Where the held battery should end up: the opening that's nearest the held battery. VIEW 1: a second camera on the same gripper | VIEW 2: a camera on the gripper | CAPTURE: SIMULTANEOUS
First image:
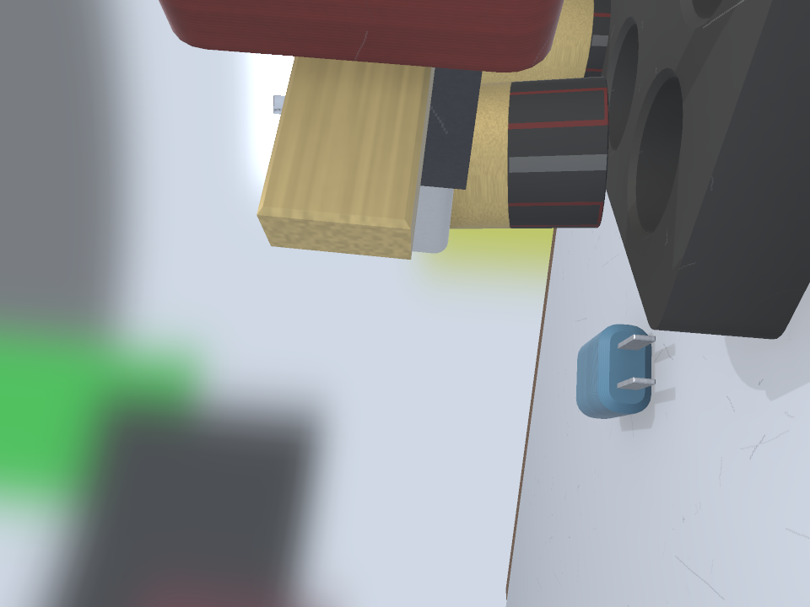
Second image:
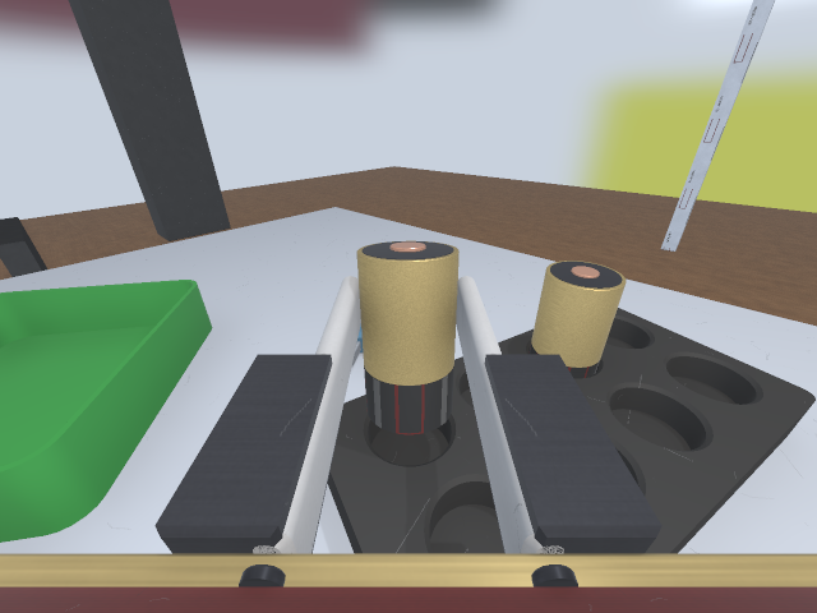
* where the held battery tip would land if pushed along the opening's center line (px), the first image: (651, 157)
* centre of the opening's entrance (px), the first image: (651, 156)
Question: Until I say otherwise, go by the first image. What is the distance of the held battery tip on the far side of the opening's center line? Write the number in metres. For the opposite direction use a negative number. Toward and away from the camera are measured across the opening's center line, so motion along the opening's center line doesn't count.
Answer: +0.0001
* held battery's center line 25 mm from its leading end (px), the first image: (490, 157)
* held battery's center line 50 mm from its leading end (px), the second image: (408, 281)
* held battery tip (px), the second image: (409, 405)
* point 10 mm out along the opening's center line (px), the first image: (605, 154)
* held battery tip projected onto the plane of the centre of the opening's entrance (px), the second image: (409, 425)
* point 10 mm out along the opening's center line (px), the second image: (409, 407)
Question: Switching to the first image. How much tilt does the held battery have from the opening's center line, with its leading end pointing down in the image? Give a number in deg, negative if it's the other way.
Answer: -5
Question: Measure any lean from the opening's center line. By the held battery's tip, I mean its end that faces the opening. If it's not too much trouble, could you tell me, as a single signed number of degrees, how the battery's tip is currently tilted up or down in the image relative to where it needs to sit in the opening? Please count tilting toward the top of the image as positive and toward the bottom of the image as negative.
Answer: +5°
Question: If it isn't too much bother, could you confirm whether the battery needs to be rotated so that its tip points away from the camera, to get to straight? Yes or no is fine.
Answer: Yes
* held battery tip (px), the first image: (601, 154)
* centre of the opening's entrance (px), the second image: (409, 425)
